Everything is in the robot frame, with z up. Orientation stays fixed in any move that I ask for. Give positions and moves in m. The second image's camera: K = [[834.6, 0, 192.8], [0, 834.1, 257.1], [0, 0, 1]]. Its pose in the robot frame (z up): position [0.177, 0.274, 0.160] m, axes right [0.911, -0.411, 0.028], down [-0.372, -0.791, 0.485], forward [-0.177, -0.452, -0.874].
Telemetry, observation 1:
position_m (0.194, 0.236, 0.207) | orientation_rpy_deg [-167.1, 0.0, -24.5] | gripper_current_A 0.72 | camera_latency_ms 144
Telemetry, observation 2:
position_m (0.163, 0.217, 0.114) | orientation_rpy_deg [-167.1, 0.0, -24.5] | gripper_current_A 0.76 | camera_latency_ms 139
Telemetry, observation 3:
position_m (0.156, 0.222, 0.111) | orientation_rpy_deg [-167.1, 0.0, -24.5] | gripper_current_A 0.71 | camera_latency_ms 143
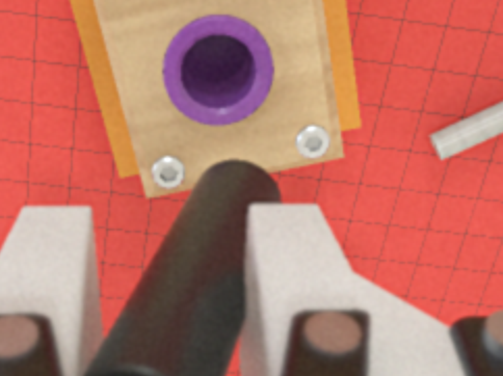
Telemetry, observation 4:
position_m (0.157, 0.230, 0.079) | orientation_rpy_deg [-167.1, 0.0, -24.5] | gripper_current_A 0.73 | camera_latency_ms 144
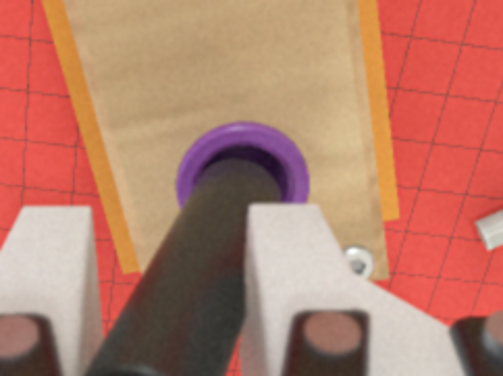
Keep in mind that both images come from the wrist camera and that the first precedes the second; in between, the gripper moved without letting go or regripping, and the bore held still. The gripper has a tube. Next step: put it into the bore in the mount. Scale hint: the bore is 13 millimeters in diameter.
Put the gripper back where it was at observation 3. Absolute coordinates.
(0.156, 0.222, 0.111)
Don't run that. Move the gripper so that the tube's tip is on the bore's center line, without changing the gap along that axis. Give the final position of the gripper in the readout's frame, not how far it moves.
(0.158, 0.230, 0.079)
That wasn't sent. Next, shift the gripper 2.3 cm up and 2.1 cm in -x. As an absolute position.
(0.136, 0.230, 0.102)
